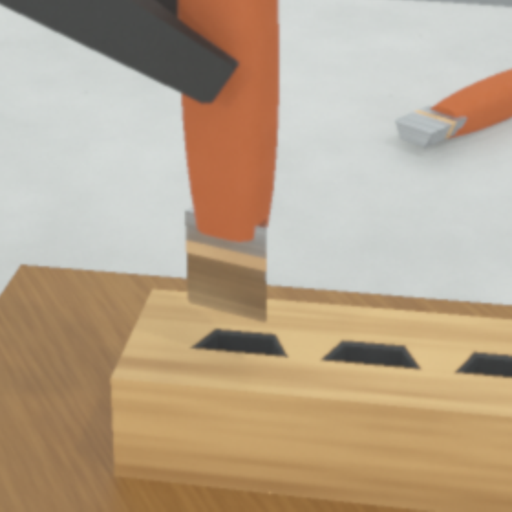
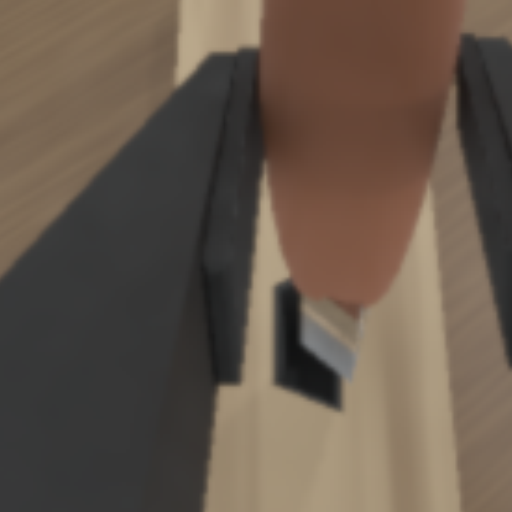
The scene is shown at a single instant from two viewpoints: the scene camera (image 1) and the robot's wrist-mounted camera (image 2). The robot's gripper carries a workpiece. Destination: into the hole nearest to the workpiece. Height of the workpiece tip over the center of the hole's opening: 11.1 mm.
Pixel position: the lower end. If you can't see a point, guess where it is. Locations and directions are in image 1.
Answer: (234, 305)

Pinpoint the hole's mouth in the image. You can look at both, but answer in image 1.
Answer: (242, 341)

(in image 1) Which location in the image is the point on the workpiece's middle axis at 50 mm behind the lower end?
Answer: (229, 72)

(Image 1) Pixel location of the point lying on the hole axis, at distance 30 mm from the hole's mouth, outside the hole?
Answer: (241, 209)

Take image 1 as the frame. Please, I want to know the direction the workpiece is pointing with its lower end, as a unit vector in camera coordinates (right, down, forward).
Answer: [0.02, 0.93, 0.37]

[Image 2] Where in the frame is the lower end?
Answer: (341, 305)

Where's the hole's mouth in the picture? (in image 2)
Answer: (306, 332)

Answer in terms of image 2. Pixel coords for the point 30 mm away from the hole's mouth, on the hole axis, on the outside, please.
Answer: (297, 237)

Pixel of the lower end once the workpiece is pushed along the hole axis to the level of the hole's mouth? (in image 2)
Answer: (342, 336)

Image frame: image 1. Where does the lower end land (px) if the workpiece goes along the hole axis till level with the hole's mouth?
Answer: (234, 353)

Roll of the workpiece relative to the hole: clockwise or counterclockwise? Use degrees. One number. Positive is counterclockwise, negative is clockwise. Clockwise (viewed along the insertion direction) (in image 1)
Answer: -17

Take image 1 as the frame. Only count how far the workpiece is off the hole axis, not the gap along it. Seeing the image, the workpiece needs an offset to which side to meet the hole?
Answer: The right

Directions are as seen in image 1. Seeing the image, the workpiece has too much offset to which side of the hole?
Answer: The left

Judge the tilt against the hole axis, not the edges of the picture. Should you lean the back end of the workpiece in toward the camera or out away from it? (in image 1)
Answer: away

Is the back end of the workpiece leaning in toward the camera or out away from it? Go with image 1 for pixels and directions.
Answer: toward

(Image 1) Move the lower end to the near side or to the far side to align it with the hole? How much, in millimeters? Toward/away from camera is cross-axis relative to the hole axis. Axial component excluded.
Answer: Far side, 4.4 mm

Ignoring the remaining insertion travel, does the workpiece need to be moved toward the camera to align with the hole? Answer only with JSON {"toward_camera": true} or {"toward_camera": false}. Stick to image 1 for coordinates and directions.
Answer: {"toward_camera": false}
